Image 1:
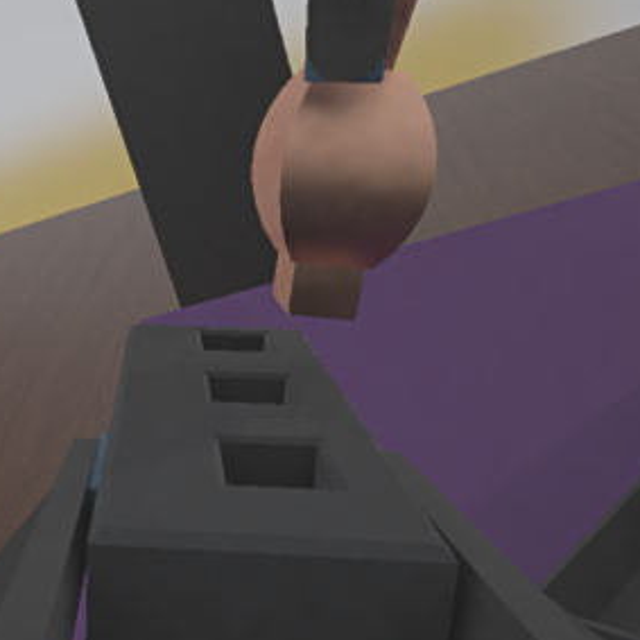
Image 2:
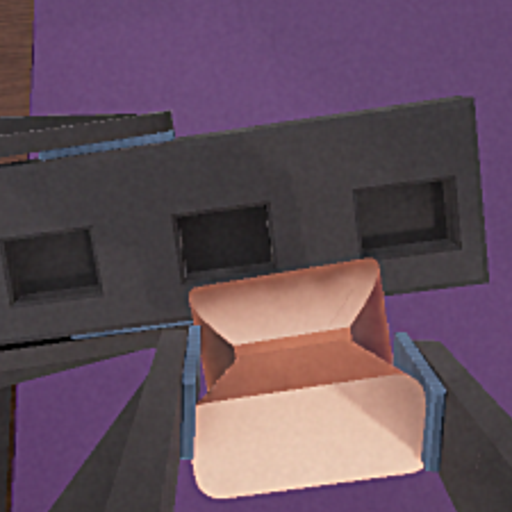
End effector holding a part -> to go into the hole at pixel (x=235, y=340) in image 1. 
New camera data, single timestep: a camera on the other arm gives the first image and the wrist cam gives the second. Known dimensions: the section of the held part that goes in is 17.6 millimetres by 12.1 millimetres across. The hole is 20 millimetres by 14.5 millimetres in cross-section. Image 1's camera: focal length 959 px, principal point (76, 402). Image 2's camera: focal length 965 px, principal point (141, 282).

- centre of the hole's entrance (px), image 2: (407, 219)
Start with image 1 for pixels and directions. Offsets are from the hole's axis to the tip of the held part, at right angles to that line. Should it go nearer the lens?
No
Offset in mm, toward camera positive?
26.8 mm
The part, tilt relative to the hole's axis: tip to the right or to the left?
left
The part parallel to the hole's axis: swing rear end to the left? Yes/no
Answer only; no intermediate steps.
yes
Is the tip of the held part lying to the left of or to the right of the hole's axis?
right
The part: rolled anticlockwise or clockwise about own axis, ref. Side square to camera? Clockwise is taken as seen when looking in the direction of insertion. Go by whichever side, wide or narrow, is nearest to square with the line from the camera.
anticlockwise
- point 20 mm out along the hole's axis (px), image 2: (425, 234)
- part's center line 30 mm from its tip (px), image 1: (339, 140)
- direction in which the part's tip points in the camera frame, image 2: [0.10, -0.29, 0.95]
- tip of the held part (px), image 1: (311, 308)
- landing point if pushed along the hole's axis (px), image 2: (283, 286)
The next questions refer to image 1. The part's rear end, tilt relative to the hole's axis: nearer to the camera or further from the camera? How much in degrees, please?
nearer, 1°
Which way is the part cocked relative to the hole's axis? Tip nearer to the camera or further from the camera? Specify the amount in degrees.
further, 1°
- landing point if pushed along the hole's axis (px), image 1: (306, 373)
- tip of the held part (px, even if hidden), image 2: (286, 299)
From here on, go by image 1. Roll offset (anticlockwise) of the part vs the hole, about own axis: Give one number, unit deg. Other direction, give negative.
3
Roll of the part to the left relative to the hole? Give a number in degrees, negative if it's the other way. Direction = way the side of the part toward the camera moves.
-3
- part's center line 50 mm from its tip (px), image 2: (300, 393)
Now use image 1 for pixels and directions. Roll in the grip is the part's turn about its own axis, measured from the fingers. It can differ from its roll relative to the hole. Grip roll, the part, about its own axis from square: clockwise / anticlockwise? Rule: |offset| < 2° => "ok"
anticlockwise
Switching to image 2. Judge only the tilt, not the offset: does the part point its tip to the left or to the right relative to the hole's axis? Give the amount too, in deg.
right, 1°
